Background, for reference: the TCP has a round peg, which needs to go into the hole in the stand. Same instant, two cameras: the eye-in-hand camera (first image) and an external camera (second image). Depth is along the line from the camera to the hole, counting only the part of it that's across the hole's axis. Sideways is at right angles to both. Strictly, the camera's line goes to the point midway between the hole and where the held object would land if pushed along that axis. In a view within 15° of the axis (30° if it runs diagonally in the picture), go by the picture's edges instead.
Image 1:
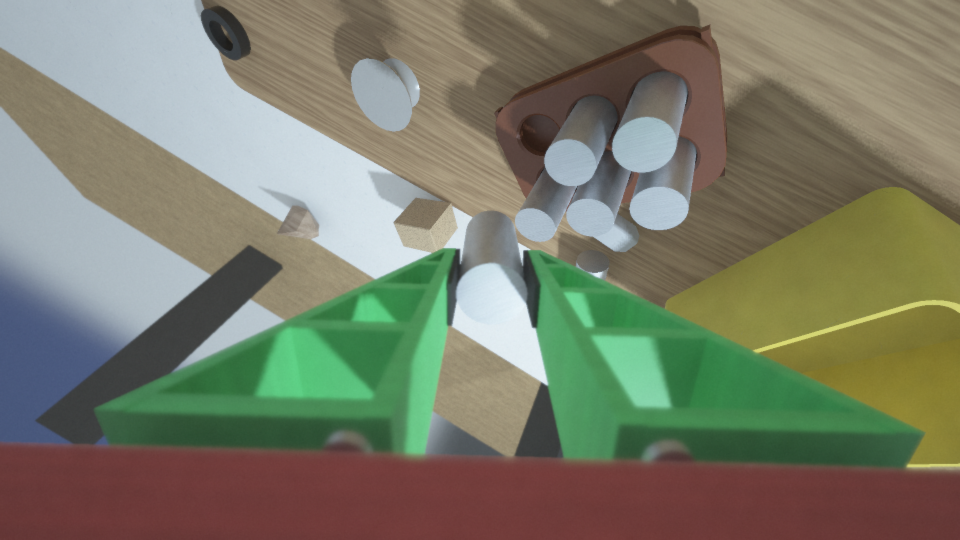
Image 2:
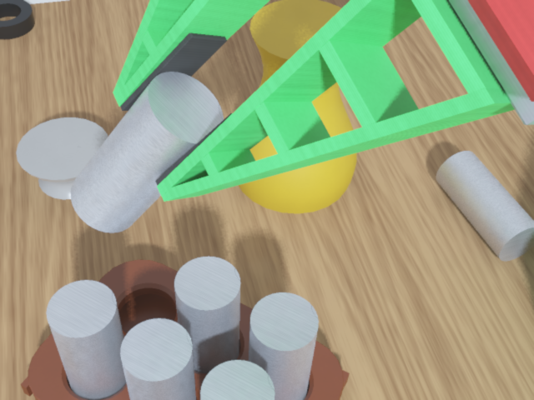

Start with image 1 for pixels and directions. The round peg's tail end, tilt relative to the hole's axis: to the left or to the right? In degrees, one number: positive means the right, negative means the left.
10.9
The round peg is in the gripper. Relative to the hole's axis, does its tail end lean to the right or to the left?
Right
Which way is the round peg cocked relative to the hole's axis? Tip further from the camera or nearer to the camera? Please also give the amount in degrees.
Further, 31.3°
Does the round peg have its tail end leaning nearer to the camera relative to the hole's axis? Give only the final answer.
Yes
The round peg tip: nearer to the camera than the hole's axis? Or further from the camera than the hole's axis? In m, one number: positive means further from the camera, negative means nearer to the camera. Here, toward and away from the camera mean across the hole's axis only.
0.007
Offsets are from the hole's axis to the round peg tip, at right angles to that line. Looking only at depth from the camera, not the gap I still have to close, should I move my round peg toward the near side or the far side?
Toward the near side.
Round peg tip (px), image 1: (490, 234)
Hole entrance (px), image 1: (539, 137)
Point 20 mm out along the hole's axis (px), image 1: (527, 154)
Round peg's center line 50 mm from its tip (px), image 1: (491, 286)
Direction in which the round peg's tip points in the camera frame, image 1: [0.02, -0.46, 0.89]
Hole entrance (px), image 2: (146, 310)
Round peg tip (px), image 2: (105, 200)
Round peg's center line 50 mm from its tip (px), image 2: (176, 119)
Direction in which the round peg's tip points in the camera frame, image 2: [-0.56, 0.46, 0.68]
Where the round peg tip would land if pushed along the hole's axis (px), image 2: (129, 325)
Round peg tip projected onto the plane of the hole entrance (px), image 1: (542, 152)
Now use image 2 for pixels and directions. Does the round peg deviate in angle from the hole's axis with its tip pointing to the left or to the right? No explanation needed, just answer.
Left
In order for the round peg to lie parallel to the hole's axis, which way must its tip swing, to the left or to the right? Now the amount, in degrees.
Right, 28.7°
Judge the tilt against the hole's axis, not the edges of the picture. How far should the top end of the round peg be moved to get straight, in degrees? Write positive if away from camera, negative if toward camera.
+16.8°
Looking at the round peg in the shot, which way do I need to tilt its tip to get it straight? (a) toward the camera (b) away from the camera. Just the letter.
a
